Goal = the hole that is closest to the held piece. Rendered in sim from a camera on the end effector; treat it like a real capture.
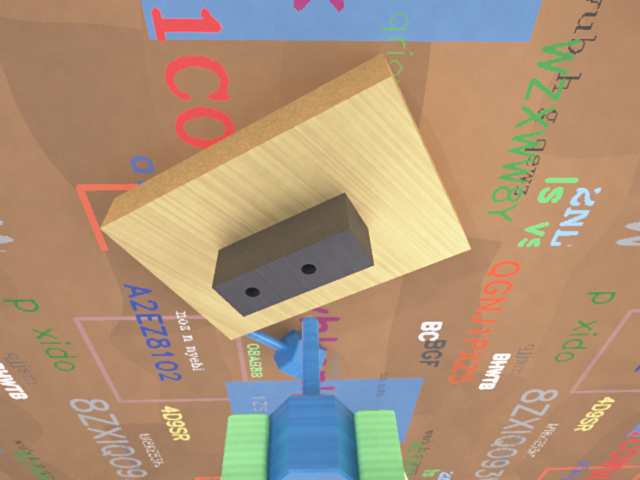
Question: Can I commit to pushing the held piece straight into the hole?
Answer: Yes. It's lined up and straight, so slide it straight in.
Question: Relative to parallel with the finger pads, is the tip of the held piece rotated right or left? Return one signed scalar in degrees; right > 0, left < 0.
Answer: 0
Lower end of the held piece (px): [310, 319]
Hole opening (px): [308, 269]
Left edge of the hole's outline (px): [301, 269]
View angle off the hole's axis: 46 deg
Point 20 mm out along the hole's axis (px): [309, 322]
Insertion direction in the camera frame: [-0.03, -0.67, 0.74]
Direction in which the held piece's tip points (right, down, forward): [-0.03, -0.67, 0.74]
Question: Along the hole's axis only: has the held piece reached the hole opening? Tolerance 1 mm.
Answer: No
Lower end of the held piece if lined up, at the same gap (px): [309, 319]
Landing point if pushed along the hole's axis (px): [309, 269]
